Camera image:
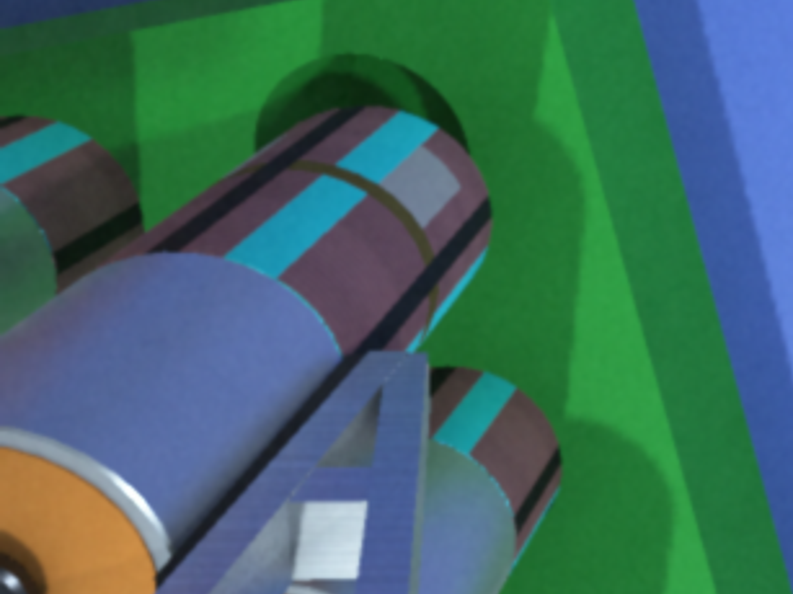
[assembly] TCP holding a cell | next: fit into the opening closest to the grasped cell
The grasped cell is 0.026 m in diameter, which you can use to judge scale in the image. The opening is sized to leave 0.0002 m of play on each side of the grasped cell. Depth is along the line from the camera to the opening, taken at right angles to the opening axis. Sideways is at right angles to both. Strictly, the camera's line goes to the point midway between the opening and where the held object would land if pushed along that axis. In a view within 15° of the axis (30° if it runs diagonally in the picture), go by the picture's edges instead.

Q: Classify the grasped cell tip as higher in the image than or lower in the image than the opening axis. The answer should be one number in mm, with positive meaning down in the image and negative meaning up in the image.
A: 6.0

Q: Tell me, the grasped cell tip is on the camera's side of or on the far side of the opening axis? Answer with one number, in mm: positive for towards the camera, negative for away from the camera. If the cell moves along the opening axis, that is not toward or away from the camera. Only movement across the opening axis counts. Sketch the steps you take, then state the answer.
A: Leading end at (373, 213), opening at (362, 156)
Gap along the axis ≈ 9.6 mm
Pushed straight in, it lands at (423, 172)
Its miss has a component of 34.5 px towards the camera
Scale that way ≈ 7.56 px/mm
Offset = 34.5 / 7.56 = 4.6 mm
Answer: 4.6

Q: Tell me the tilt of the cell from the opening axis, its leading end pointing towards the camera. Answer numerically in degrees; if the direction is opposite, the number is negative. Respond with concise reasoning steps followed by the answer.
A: If it were straight, the cell would be seen about 42° from end-on
It's seen about 38° from end-on
Its tail end leans 42 - 38 = 4° towards the camera, so its leading end points away from the camera
Answer: -4

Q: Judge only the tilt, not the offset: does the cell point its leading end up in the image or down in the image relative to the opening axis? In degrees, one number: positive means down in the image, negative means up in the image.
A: -3
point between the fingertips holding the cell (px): (189, 379)
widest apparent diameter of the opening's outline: 222 px
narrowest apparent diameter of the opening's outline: 195 px
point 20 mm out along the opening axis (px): (238, 245)
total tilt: 5°
